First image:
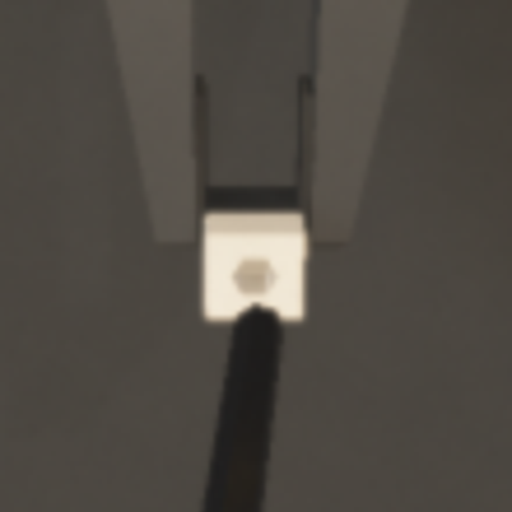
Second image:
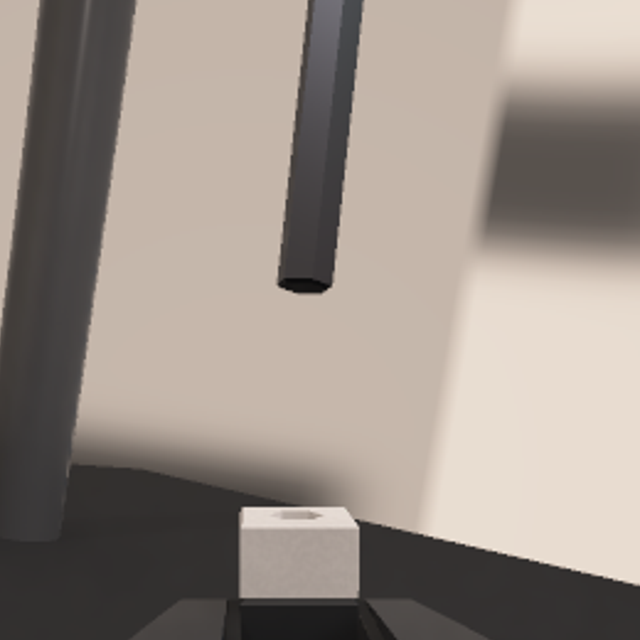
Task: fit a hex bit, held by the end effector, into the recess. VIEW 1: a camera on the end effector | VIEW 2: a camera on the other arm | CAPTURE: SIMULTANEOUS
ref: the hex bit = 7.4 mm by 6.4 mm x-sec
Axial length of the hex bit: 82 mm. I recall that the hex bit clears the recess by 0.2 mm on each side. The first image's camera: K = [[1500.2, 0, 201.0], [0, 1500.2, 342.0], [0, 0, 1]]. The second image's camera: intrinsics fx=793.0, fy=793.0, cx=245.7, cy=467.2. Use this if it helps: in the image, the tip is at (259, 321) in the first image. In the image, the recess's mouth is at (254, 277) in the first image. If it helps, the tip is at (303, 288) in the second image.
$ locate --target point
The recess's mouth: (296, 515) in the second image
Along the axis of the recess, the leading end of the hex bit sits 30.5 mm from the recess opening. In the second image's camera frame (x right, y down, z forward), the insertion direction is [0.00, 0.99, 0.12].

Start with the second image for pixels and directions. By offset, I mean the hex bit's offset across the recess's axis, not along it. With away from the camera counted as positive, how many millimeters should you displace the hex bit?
6.3 mm
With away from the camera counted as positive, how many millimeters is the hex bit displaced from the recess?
-6.3 mm
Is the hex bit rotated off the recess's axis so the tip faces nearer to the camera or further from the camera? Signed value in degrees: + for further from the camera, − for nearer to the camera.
-8
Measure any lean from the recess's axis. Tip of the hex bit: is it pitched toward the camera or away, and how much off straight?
Toward, 8°
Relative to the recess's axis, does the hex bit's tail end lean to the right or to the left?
right
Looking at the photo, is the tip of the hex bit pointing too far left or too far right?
It's pointing too far left.
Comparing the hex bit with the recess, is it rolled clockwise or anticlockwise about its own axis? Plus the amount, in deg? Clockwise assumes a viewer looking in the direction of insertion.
18° clockwise
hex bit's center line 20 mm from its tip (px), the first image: (247, 404)
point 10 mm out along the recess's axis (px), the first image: (256, 302)
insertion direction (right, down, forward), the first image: [0.00, -0.43, 0.90]
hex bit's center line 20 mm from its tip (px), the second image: (320, 133)
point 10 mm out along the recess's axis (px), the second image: (296, 444)
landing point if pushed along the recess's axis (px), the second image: (301, 523)
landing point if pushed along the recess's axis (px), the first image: (253, 241)
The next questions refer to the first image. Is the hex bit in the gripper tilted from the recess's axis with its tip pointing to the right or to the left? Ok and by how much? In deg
7° right
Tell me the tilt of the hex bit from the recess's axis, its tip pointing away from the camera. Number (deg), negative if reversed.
-7
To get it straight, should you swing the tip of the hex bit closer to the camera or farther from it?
farther
